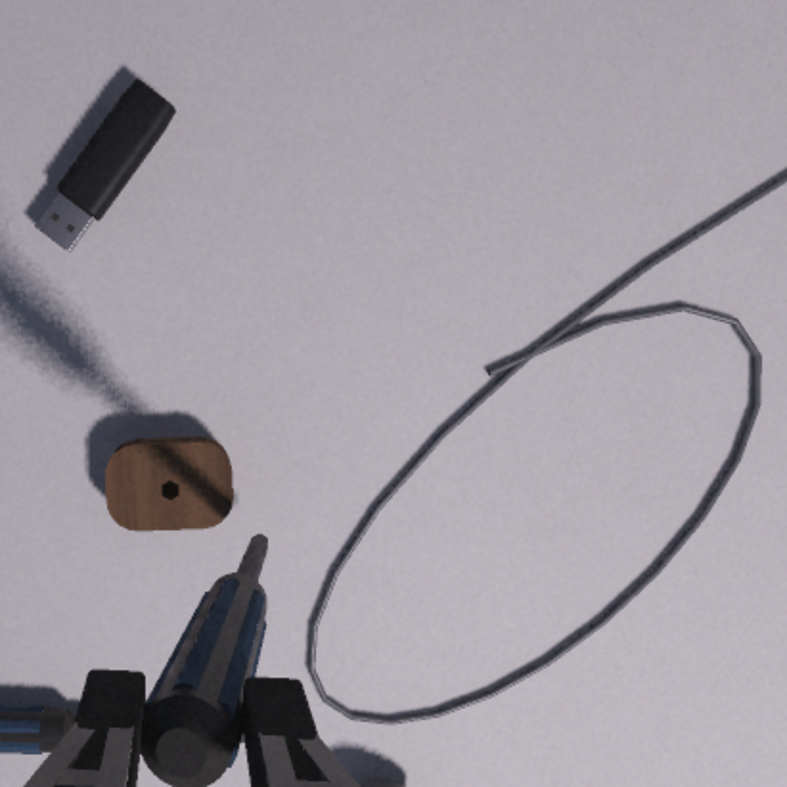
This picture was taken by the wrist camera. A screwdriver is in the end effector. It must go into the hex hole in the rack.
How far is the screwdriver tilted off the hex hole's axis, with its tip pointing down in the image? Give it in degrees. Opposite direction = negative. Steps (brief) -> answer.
Tip at (260, 542)
50 mm back along its center line: (241, 590)
If it were straight, that would be at (281, 606)
The difference has a component of 14.2 px up in the image
At about 4.45 px/mm, that's 14.2 / 4.45 = 3.2 mm
Its rear end leans asin(3.2 / 50) = 4° that way, so its tip points down in the image
Final answer: +4
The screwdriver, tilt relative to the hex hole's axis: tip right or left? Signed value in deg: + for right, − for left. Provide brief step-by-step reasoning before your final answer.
Tip at (260, 542)
50 mm back along its center line: (241, 590)
If it were straight, that would be at (281, 606)
The difference has a component of 38.9 px left
At about 4.59 px/mm, that's 38.9 / 4.59 = 8.5 mm
Its rear end leans asin(8.5 / 50) = 10° that way, so its tip points right
Final answer: +10
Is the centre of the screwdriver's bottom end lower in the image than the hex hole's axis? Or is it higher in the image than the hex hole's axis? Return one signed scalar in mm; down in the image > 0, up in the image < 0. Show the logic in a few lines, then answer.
Tip at (260, 542), hex hole at (170, 490)
Gap along the axis ≈ 2.8 mm
Pushed straight in, it lands at (259, 539)
Its miss has a component of 48.9 px down in the image
Scale that way ≈ 3.46 px/mm
Offset = 48.9 / 3.46 = 14.1 mm
Final answer: +14.1
